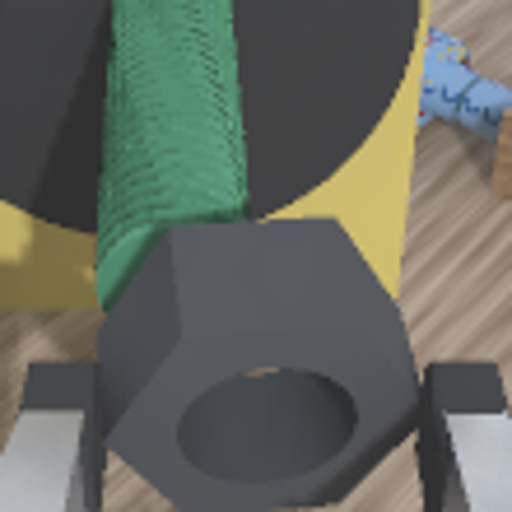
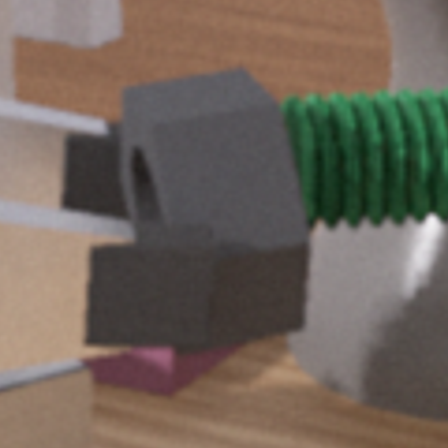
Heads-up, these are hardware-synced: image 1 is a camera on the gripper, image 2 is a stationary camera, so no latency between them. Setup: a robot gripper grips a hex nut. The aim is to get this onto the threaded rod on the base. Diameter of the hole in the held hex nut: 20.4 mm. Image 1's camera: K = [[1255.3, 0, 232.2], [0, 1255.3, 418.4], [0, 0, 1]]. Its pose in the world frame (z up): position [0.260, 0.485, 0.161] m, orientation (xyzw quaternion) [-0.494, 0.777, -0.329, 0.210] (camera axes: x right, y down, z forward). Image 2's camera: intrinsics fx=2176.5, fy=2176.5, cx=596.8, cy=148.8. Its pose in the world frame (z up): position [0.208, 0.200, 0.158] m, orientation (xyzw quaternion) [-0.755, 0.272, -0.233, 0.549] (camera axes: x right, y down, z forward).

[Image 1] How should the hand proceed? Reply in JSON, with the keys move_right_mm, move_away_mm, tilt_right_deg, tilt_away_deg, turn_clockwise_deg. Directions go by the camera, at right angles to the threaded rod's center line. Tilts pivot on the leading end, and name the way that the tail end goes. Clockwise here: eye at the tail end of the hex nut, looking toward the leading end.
{"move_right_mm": -8.8, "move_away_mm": -2.0, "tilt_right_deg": -4, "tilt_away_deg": -7, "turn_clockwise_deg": 0}
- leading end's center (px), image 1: (249, 319)
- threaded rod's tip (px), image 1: (175, 290)
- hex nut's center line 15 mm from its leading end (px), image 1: (265, 415)
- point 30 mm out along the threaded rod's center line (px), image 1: (177, 468)
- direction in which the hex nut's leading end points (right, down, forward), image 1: [-0.11, -0.77, 0.63]
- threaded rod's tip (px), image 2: (289, 163)
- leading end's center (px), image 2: (274, 197)
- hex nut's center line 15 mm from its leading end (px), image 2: (164, 218)
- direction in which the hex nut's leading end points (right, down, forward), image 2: [0.92, -0.18, 0.36]
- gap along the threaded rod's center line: 3.8 mm
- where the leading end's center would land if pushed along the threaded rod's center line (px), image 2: (302, 195)
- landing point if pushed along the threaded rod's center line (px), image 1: (247, 299)
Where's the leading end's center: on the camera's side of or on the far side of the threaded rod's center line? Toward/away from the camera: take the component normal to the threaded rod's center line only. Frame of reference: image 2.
camera's side
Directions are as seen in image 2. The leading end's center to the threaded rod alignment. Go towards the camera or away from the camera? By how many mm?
away, 7.9 mm
